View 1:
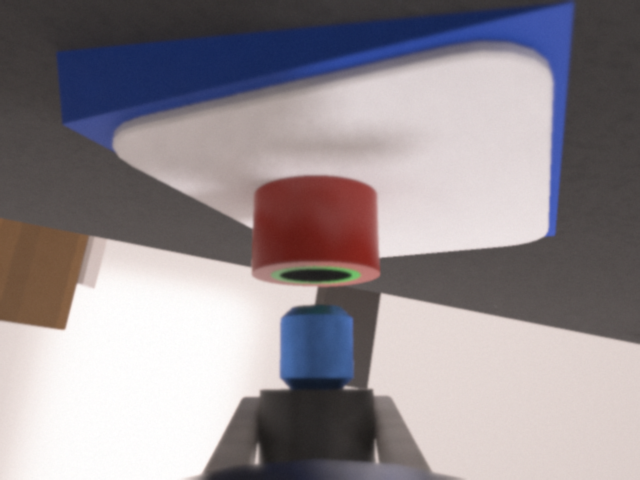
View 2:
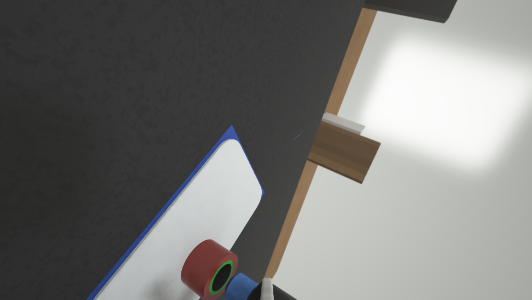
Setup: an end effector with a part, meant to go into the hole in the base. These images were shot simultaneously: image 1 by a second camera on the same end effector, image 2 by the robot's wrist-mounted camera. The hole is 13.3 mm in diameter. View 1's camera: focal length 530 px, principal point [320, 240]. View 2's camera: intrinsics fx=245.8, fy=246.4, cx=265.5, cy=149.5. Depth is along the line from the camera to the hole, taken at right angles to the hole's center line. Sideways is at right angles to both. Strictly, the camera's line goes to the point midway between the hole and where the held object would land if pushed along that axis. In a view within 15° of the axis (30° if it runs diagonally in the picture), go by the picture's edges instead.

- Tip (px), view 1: [316, 308]
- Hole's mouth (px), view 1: [315, 275]
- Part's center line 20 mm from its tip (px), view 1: [316, 425]
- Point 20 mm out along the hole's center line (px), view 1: [315, 389]
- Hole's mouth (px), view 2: [222, 277]
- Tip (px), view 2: [231, 284]
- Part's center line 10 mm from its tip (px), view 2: [248, 296]
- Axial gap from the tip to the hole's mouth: 6.0 mm
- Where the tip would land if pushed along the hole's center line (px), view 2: [221, 277]
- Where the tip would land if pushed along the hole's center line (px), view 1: [316, 275]
